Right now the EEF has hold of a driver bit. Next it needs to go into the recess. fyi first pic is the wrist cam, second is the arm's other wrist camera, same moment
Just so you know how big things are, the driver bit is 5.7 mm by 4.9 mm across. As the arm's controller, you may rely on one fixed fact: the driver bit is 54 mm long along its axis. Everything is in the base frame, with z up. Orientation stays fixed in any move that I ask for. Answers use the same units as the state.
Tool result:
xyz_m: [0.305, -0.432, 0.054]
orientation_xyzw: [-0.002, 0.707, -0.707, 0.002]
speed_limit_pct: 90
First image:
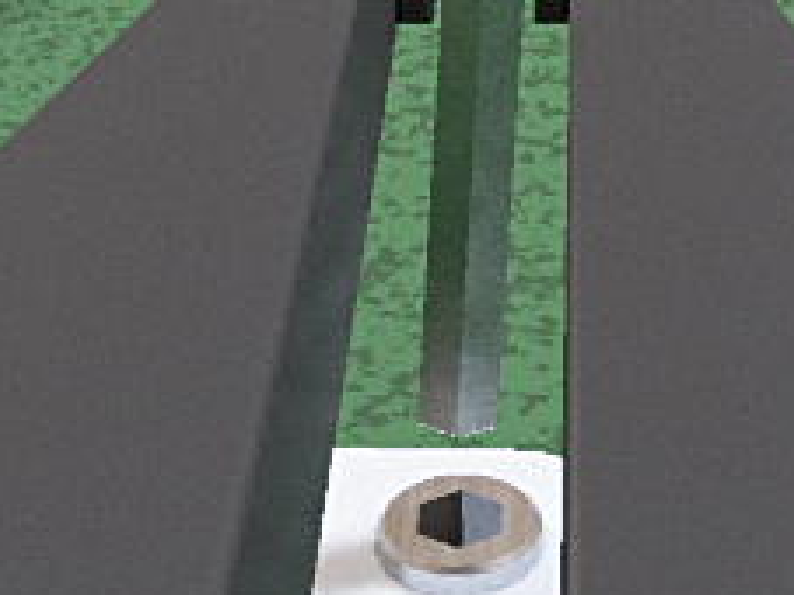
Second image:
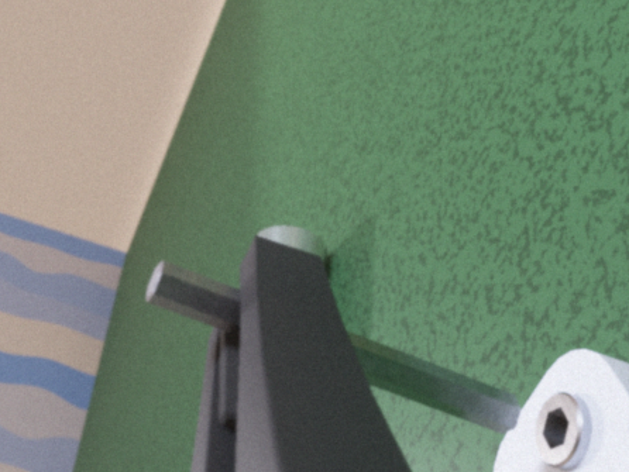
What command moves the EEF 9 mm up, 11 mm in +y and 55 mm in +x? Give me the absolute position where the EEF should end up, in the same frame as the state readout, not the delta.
[0.360, -0.421, 0.063]
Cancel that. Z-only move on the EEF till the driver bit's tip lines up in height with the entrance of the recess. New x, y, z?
[0.305, -0.432, 0.047]
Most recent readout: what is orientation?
[-0.002, 0.707, -0.707, 0.002]
